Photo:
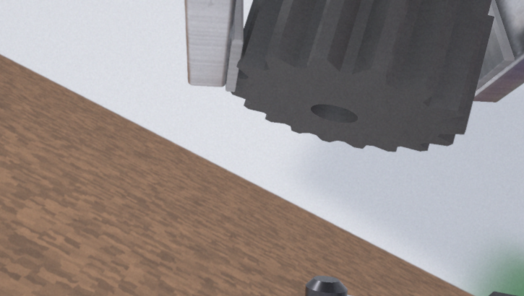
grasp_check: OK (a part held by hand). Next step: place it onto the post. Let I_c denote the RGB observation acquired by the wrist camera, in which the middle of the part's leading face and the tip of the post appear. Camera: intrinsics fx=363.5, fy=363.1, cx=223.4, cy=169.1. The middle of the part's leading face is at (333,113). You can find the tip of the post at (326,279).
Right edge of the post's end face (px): (339,280)
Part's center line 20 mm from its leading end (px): (358,30)
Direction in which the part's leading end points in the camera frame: [-0.31, 0.95, -0.10]
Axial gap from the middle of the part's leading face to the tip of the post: 36.1 mm
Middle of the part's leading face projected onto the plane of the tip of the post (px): (328,280)
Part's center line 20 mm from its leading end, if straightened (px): (336,23)
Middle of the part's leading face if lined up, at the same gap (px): (331,115)

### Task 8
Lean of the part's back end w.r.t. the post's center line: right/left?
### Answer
Right

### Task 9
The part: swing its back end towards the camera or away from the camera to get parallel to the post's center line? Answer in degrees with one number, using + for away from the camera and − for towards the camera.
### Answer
-9

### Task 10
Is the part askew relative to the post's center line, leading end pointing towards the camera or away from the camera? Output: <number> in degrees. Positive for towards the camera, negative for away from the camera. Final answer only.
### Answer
9

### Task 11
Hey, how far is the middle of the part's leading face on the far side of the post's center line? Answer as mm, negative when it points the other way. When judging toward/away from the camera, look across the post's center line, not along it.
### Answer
-1.3
